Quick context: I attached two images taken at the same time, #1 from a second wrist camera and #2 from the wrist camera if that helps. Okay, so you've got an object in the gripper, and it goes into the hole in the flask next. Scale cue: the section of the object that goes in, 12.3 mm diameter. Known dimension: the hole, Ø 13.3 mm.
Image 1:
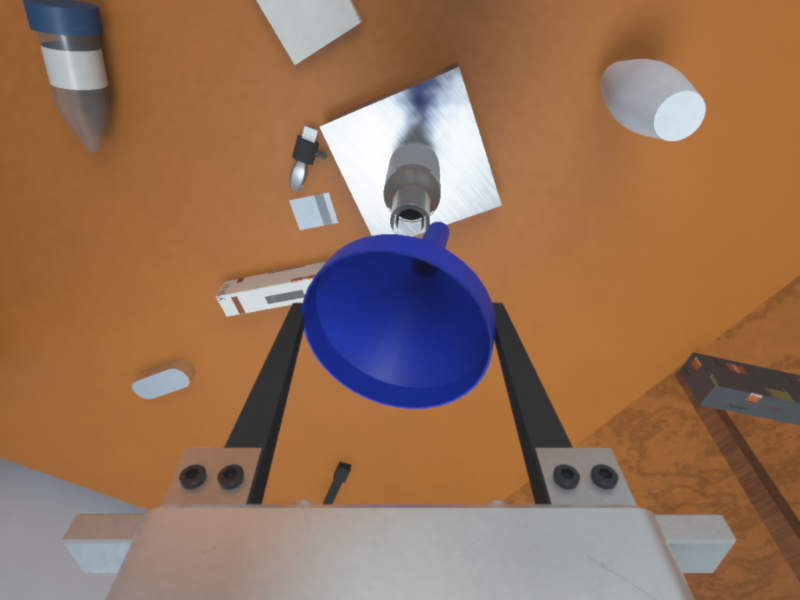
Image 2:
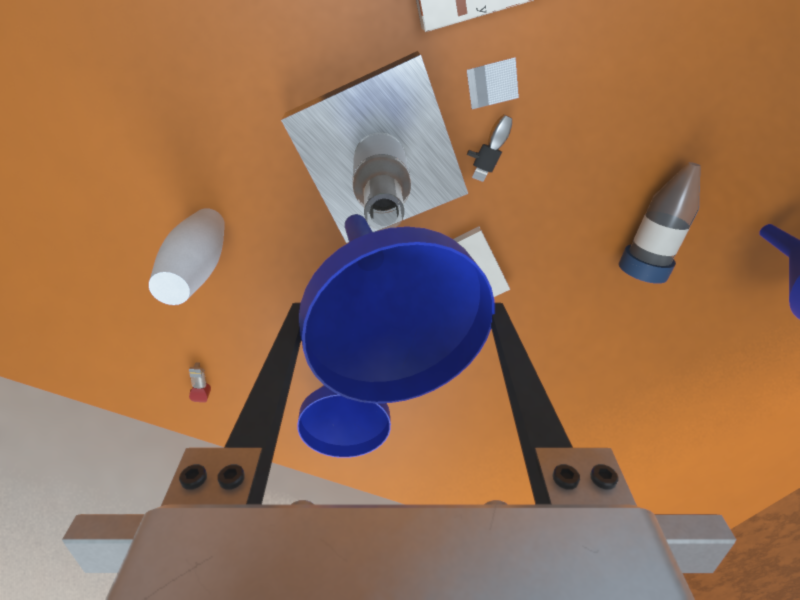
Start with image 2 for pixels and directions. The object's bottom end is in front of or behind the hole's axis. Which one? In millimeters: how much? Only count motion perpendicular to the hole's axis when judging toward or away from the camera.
0.8 mm behind
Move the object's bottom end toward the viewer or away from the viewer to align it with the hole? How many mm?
0.8 mm toward
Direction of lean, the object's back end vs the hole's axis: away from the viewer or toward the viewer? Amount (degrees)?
0 degrees
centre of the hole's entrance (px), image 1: [409, 222]
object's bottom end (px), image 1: [438, 231]
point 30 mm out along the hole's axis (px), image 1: [407, 253]
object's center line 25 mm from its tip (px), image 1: [427, 258]
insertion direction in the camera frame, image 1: [0.05, -0.57, 0.82]
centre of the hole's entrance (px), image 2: [384, 212]
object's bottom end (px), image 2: [355, 224]
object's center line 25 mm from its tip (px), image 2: [367, 251]
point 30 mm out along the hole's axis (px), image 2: [386, 243]
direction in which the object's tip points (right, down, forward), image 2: [-0.25, -0.56, 0.79]
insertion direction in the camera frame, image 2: [-0.05, -0.57, 0.82]
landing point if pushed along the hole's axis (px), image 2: [355, 214]
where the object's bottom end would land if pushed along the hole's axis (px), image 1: [438, 221]
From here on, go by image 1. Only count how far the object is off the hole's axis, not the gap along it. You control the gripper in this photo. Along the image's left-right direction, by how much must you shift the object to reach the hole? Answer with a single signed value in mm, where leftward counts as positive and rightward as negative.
+12.9 mm
